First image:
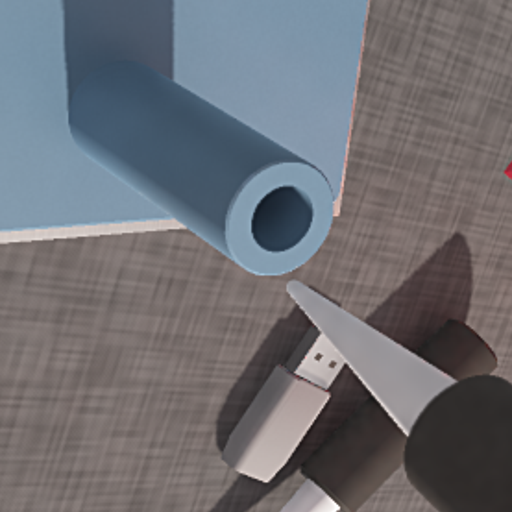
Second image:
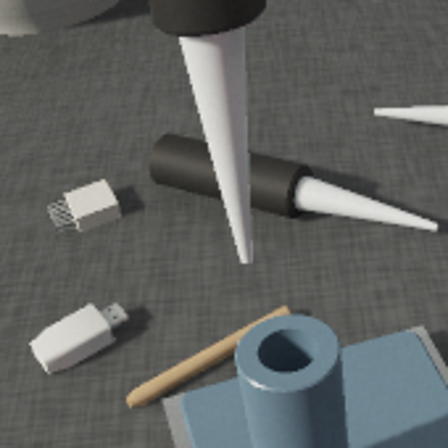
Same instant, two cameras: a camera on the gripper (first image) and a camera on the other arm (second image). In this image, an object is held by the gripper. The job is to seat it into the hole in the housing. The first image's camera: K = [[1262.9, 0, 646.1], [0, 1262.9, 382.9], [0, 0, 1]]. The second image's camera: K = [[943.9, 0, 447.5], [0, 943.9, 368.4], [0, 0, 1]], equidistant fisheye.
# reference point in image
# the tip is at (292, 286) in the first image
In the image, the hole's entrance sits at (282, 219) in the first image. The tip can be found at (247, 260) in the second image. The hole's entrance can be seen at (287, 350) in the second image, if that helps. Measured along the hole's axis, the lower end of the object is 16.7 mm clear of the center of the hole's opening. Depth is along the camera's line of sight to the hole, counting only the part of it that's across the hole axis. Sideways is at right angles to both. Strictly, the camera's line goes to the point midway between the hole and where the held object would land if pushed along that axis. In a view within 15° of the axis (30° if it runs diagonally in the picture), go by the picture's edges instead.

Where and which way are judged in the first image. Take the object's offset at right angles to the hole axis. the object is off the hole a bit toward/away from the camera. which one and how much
toward, 5 mm

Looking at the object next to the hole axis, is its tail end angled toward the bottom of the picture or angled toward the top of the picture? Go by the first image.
Down

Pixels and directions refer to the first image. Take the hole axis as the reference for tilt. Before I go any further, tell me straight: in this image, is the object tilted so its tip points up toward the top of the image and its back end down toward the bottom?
Yes

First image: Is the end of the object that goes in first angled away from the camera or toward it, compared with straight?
away

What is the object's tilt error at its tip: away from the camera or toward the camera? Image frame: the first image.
The tip is off by 6° away from the camera.

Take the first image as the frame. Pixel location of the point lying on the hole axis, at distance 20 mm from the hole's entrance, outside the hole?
(355, 267)

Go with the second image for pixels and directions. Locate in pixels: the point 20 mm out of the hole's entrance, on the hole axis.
(277, 270)

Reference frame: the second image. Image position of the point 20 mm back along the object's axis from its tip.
(231, 164)

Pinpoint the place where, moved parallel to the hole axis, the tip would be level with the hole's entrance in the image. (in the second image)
(257, 325)

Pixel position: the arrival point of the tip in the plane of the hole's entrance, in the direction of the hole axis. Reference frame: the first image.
(233, 244)

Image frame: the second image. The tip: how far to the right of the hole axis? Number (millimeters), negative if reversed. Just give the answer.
-5

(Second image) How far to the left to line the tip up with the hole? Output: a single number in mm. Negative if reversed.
-5
